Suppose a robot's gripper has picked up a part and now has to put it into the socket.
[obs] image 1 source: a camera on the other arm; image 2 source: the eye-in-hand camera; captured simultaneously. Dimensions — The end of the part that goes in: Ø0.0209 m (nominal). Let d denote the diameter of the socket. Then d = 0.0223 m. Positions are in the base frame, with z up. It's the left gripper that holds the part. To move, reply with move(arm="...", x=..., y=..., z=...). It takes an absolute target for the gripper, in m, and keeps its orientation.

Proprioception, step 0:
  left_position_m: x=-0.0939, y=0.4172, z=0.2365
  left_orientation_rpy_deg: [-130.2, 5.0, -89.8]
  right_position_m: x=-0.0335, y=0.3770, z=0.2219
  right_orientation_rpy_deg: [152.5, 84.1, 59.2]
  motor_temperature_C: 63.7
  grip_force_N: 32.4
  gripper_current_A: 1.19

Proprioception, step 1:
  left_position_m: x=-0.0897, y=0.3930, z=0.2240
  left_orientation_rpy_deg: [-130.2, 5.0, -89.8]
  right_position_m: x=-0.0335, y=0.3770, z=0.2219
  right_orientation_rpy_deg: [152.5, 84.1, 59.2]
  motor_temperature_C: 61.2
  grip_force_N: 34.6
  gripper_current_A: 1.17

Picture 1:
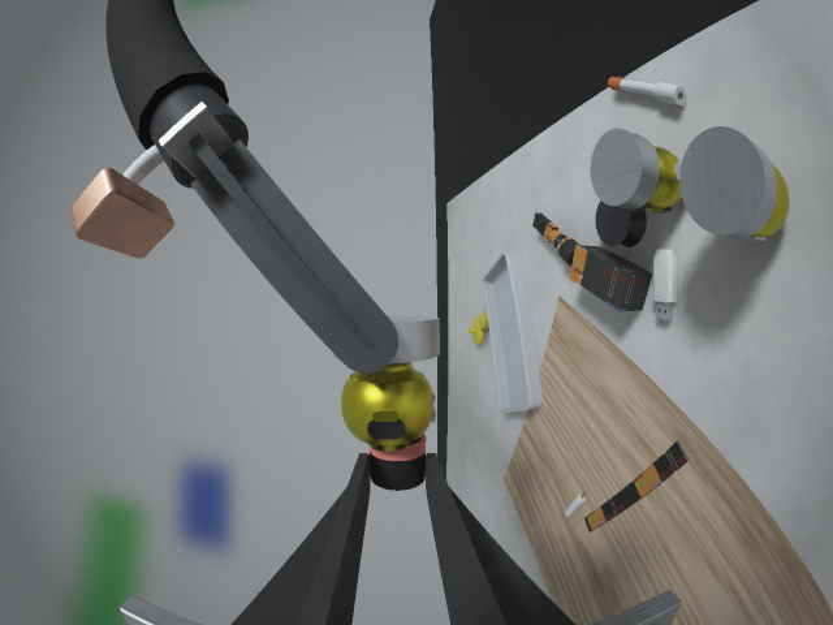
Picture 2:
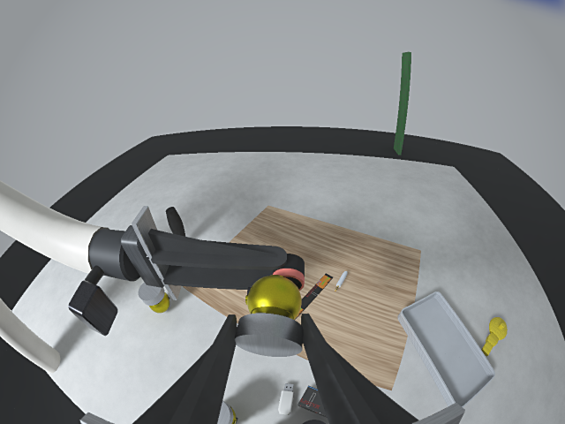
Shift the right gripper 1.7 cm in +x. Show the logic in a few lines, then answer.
Now at x=-0.0335, y=0.3770, z=0.2219
Move by x=0.0170, y=0.0000, z=0.0000
x: -0.0335 + 0.0170 = -0.0165
y: 0.3770 + 0.0000 = 0.3770
z: 0.2219 + 0.0000 = 0.2219
Answer: move(arm="right", x=-0.0165, y=0.3770, z=0.2219)
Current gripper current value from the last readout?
1.17 A
